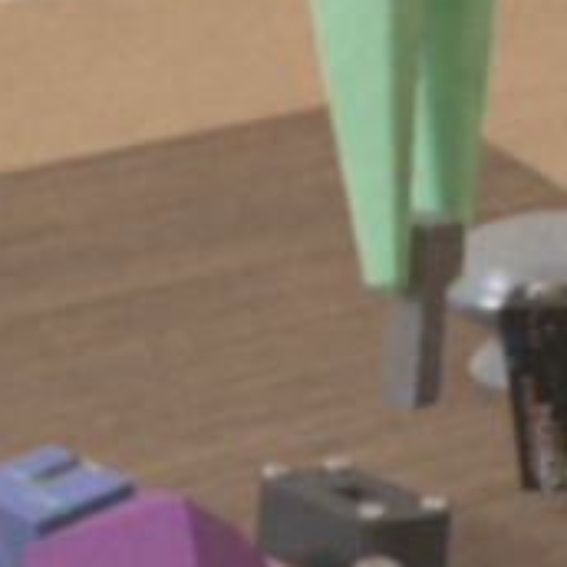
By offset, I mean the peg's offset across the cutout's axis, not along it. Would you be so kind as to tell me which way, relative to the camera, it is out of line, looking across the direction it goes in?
Away from the camera

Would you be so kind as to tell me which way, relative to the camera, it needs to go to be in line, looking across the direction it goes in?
Toward the camera

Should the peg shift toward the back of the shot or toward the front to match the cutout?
Toward the front

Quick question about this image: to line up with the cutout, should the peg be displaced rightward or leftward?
It should be displaced leftward.

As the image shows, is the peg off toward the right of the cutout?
Yes
